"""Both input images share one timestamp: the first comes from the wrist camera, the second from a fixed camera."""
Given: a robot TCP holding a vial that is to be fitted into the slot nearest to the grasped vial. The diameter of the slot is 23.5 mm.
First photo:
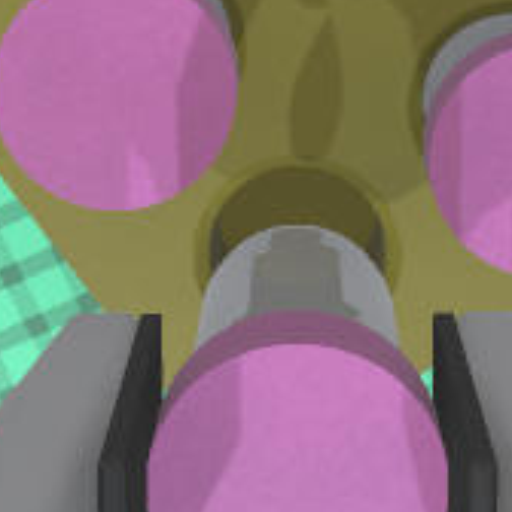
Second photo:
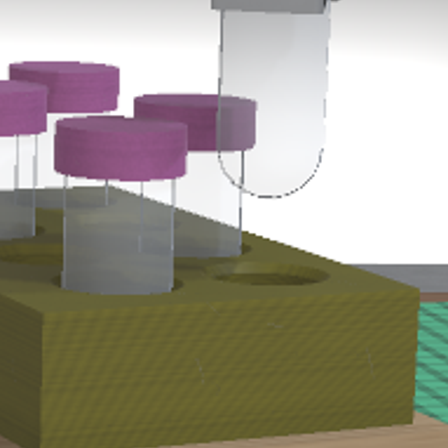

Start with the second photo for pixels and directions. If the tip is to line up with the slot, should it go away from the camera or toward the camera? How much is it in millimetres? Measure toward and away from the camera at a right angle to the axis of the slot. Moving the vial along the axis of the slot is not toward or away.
0 mm
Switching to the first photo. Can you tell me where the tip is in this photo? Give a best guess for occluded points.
[297, 293]
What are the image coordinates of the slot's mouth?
[297, 256]
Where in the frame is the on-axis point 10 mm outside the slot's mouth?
[297, 278]
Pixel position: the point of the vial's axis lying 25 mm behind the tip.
[297, 363]
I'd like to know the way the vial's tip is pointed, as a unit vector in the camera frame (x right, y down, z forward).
[0.00, -0.17, 0.99]
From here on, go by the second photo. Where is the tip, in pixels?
[268, 197]
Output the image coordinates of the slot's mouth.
[265, 273]
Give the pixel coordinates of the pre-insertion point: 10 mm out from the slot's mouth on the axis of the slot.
[267, 226]
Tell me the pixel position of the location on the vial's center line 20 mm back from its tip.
[272, 101]
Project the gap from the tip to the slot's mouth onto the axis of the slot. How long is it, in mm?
16 mm
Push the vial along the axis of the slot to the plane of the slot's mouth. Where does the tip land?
[265, 273]
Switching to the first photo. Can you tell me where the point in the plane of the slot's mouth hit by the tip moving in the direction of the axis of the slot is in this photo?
[297, 256]
